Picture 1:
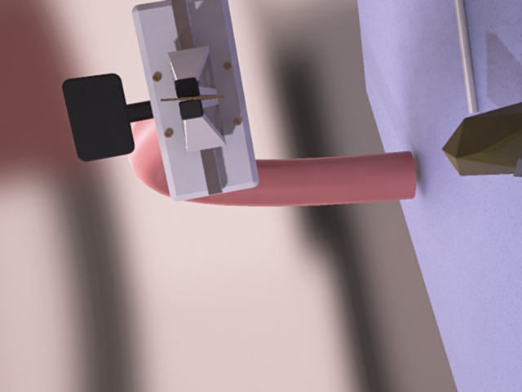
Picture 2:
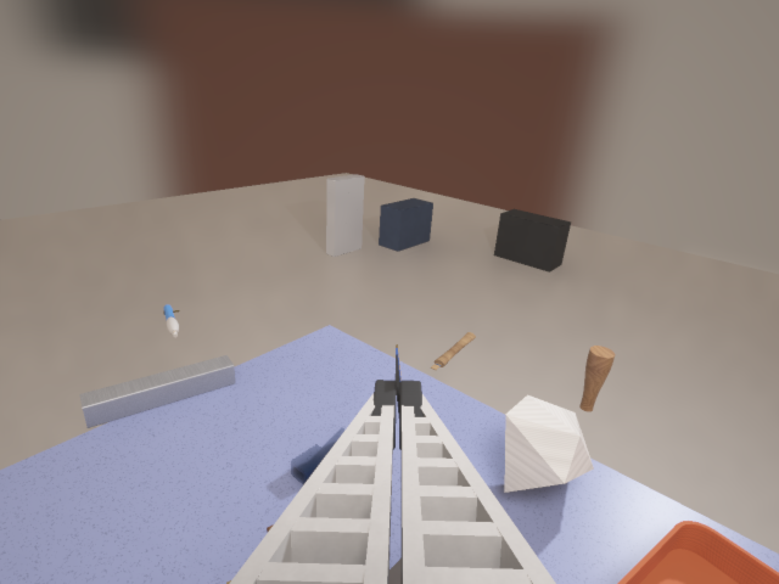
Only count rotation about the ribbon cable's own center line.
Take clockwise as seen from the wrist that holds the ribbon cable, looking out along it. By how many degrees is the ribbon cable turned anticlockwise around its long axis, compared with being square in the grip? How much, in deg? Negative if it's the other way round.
6
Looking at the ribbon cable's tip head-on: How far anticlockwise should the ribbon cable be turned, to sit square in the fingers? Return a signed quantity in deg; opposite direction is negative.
6
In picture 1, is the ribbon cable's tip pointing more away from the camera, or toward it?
Toward
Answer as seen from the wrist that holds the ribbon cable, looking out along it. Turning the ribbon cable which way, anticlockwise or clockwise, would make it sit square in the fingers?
Clockwise
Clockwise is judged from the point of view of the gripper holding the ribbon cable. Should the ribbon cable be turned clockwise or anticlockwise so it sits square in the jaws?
Clockwise
